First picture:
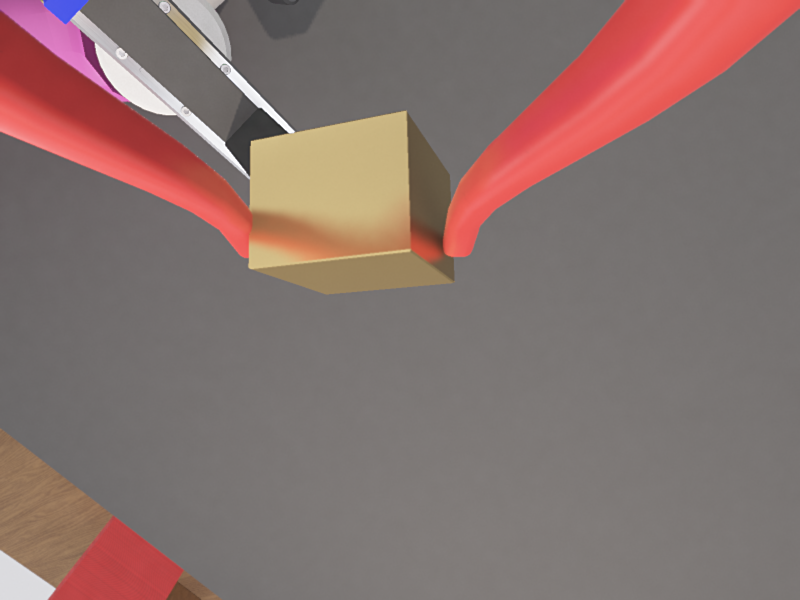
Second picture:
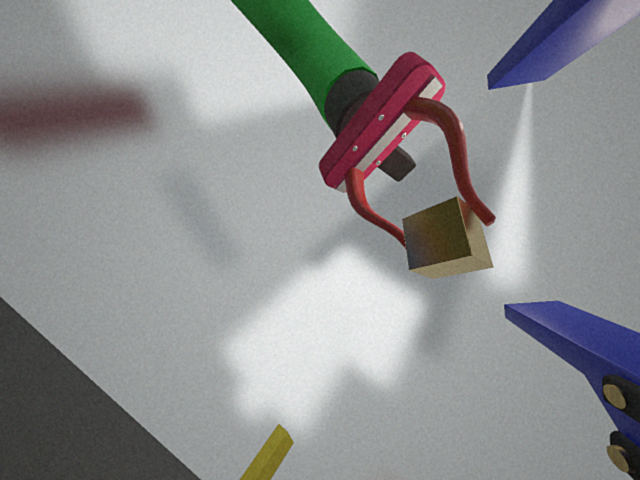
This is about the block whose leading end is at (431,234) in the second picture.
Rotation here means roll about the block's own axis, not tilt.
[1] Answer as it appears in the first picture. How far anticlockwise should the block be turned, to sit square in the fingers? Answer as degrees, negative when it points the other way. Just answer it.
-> -18
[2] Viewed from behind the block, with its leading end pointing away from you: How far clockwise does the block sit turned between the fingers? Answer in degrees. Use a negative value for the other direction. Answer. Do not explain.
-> -18
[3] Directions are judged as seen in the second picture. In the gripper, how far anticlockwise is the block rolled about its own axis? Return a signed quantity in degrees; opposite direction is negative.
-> -18
